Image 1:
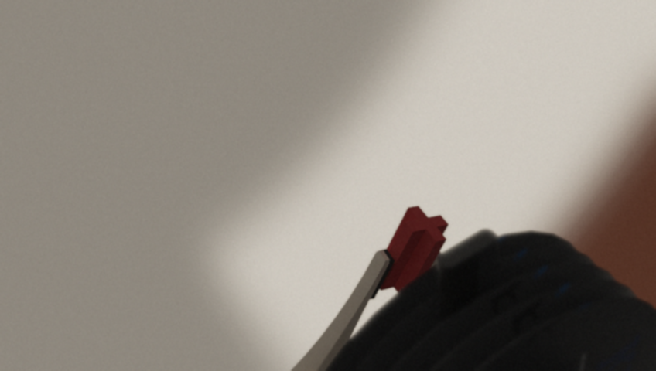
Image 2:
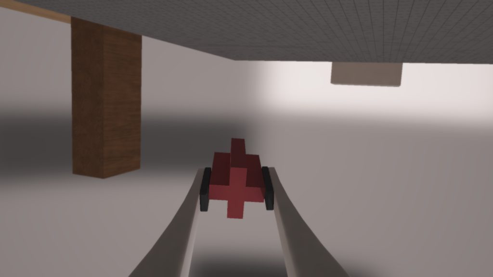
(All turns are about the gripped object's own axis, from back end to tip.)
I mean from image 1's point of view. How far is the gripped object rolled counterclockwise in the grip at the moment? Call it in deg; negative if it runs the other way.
5
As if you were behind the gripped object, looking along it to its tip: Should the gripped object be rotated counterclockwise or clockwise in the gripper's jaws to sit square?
Counterclockwise
